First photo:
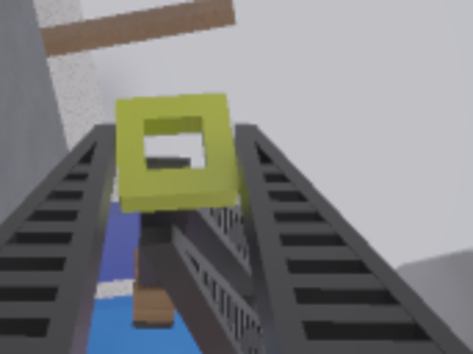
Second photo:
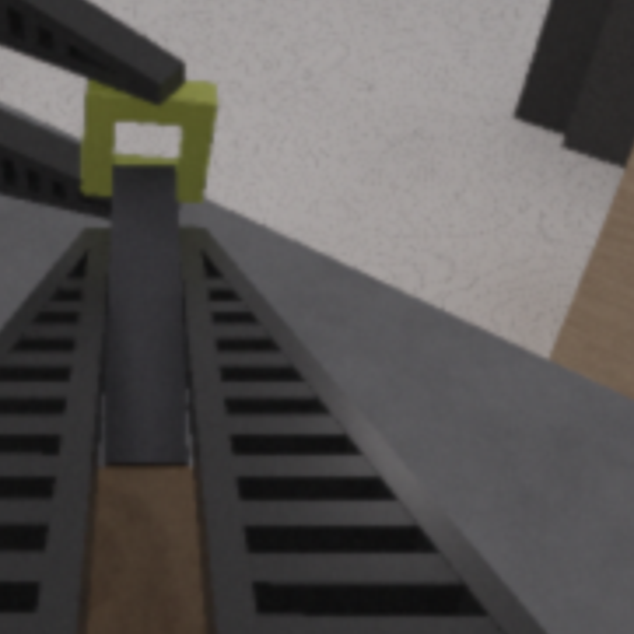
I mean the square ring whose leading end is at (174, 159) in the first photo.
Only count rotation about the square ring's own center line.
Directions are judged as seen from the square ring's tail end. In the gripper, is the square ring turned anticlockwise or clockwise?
anticlockwise

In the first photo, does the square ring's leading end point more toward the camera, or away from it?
away
